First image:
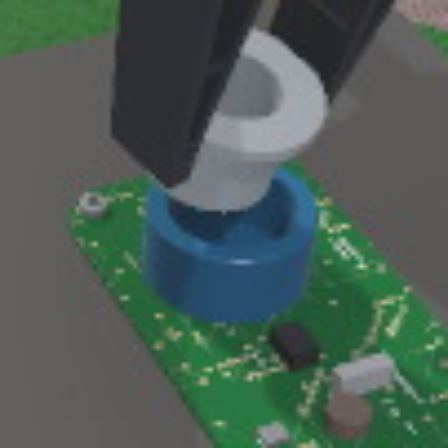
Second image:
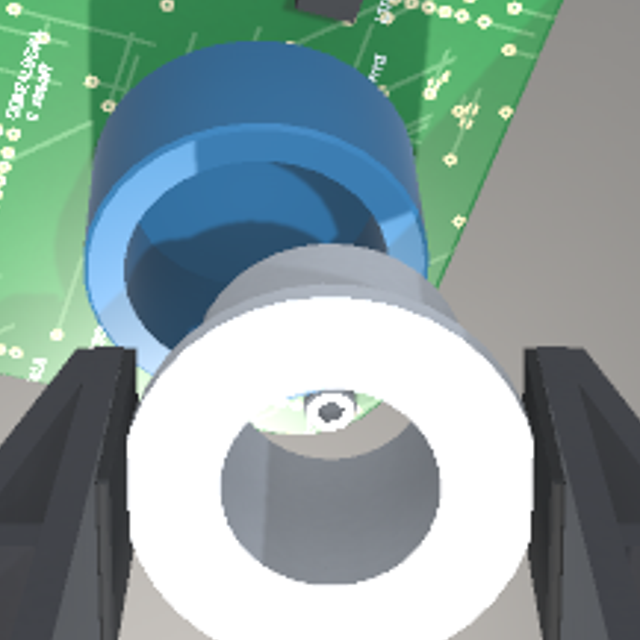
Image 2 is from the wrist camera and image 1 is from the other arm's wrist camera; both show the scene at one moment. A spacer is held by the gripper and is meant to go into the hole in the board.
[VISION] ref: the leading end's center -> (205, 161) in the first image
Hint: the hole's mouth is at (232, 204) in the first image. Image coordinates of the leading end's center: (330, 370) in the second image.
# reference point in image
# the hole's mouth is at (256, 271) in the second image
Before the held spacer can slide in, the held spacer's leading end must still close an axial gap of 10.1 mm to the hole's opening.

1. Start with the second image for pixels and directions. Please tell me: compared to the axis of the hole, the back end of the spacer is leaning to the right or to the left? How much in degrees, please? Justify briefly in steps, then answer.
Leading end at (330, 370)
10 mm back along its center line: (330, 439)
If it were straight, that would be at (337, 464)
The difference has a component of 6.1 px to the left
At about 14.17 px/mm, that's 6.1 / 14.17 = 0.4 mm
Its back end leans asin(0.4 / 10) = 2° that way, so its leading end points to the right
Answer: Left, 2°
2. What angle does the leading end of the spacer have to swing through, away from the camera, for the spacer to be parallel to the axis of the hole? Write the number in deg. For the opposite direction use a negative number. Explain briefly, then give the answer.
If it were straight, the spacer would be seen about 40° from end-on
It's seen about 28° from end-on
Its back end leans 40 - 28 = 12° nearer to the camera, so its leading end points further from the camera
Answer: -12
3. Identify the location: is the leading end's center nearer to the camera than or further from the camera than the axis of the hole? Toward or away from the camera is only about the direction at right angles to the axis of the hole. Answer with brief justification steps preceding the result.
The second image: leading end at (330, 370), hole at (256, 271)
The first image: leading end at (205, 161), hole at (232, 204)
Let g be the gap along the axis, d the offset away from the second image's camera, and s the offset to the right in the second image
s ≈ 5.3 mm
In the second image it looks 7.6 mm out along the axis: 0.61 g + 0.79 d - 0.02 s = 7.6
In the first image it looks -4.8 mm across the axis (right is positive): -0.79 d - 0.61 s = -4.8
Solving: g = 10.1 mm, d = 2.0 mm
Answer: Further
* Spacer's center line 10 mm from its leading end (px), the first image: (223, 115)
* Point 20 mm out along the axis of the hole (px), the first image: (243, 101)
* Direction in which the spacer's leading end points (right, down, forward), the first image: [-0.21, 0.68, 0.70]
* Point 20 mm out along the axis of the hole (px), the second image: (261, 447)
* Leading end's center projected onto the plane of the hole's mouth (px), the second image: (323, 286)
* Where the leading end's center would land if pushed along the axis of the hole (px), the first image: (200, 213)
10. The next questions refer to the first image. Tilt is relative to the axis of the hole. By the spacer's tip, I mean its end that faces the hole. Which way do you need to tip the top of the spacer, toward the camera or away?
away
